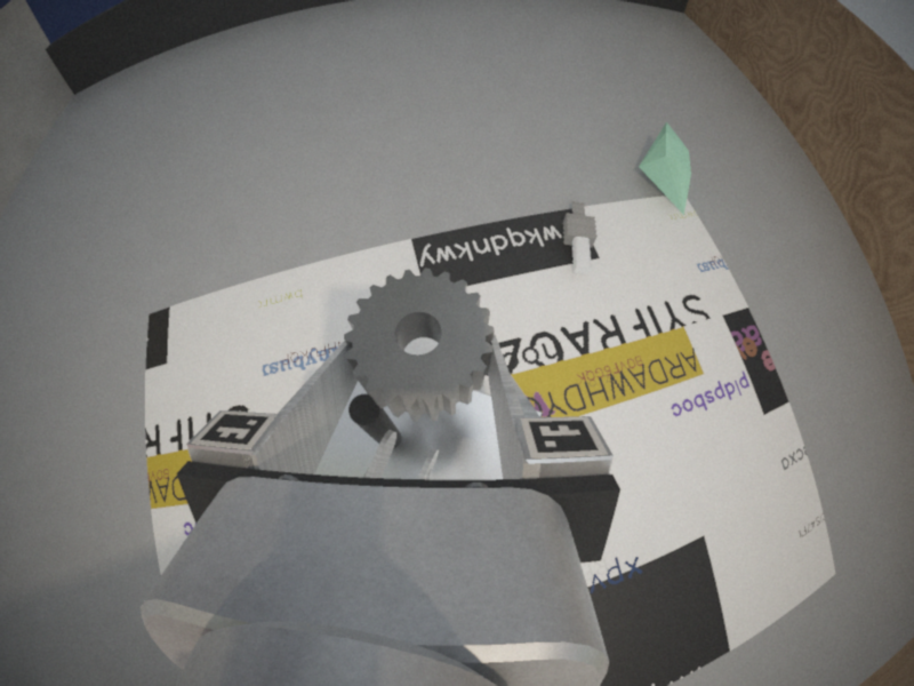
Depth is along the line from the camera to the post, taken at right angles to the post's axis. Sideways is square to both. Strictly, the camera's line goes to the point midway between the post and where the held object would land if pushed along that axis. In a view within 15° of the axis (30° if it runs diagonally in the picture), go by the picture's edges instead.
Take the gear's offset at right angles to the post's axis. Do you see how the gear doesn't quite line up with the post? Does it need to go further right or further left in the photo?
It needs to go further left.

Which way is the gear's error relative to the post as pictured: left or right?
Right

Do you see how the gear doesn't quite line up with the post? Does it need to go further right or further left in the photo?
It needs to go further left.

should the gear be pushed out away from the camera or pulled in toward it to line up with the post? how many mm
pulled in toward the camera, 4 mm

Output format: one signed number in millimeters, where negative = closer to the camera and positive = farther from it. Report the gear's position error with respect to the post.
4

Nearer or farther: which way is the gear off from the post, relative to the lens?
Farther
